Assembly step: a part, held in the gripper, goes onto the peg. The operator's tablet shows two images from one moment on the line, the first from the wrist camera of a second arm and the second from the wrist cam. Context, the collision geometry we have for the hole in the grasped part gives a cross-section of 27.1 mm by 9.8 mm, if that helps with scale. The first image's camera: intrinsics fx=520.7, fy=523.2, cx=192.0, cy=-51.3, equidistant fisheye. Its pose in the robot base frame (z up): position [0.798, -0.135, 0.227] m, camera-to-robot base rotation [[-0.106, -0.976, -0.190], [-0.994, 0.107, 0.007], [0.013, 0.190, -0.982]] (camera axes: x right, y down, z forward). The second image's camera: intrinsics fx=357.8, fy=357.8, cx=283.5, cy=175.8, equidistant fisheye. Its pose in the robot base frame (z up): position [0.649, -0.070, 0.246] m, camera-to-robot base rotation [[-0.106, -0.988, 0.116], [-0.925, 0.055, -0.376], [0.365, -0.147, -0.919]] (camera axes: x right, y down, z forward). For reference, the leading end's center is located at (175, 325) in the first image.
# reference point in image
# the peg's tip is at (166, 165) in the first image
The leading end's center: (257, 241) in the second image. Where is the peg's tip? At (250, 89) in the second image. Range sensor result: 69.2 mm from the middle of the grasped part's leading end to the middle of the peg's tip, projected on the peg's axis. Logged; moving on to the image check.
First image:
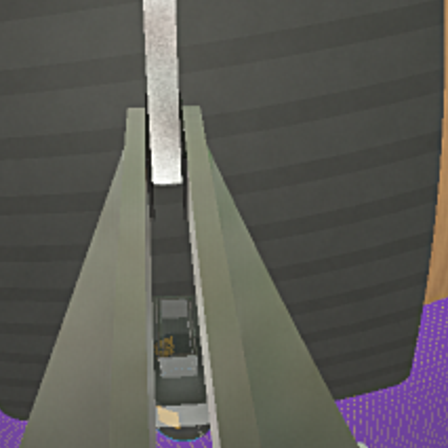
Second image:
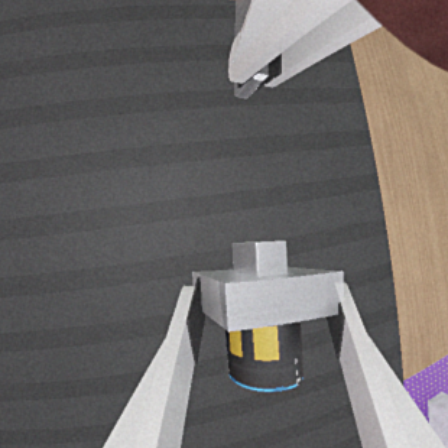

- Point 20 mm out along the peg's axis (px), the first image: (169, 218)
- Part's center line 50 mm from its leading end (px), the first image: (182, 395)
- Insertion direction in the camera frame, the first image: [-0.02, -0.99, -0.14]
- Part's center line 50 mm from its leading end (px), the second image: (264, 358)
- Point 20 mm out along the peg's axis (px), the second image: (251, 130)
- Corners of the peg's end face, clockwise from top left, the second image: (254, 79), (262, 80), (246, 98), (239, 98)
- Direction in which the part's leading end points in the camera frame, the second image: [-0.06, -0.98, 0.18]
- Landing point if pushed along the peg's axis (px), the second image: (252, 86)
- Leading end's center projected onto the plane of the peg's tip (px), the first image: (166, 171)
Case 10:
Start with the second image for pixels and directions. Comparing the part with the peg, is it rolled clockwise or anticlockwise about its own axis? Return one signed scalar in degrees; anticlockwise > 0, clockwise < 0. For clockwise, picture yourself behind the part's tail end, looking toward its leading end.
-1
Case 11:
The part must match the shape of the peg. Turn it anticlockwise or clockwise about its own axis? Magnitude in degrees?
Anticlockwise, 1°
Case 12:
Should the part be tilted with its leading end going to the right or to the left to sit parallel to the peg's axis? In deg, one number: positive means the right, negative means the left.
1
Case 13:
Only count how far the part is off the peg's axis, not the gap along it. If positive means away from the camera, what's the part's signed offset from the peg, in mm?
-3.1 mm
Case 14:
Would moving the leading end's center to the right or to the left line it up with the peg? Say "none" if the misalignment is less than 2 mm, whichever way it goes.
none
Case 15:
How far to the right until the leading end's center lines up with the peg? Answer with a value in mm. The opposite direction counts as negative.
-0.9
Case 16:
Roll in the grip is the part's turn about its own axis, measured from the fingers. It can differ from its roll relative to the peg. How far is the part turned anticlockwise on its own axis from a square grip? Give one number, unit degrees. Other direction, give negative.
-22
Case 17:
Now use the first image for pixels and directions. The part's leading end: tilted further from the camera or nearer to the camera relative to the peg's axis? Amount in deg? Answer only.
0°
